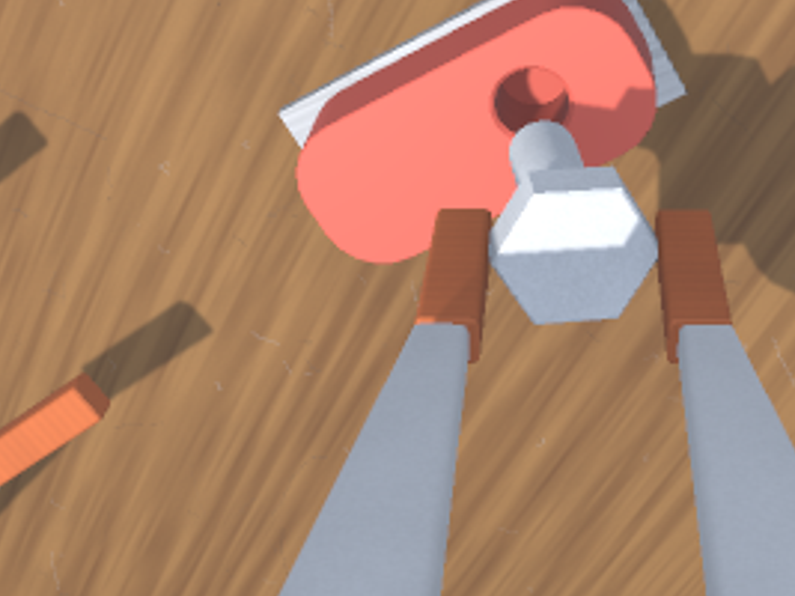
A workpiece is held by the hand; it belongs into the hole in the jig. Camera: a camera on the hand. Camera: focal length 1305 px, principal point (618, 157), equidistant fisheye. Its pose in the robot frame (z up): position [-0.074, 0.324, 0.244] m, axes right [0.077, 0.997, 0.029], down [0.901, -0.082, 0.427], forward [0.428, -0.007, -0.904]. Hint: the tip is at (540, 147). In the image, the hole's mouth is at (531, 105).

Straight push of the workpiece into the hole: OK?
Not yet. Tilt the workpiece's back end 9.5 degrees to the left, pivoting on its tip. Shift the workpiece 2 mm to the left and 4 mm nearer to the camera. Then push it straight in.
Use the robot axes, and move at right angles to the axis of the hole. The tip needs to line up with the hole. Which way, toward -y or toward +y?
-y
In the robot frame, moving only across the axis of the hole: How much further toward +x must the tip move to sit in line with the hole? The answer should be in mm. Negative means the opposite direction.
-4
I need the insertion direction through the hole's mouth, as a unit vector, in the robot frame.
[0.00, 0.00, -1.00]
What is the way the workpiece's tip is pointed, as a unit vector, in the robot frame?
[-0.03, -0.16, -0.99]
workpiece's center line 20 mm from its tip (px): (558, 200)
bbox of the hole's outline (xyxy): [494, 70, 569, 139]
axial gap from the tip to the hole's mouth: 9 mm
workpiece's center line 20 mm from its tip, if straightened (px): (537, 199)
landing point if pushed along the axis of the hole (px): (542, 126)
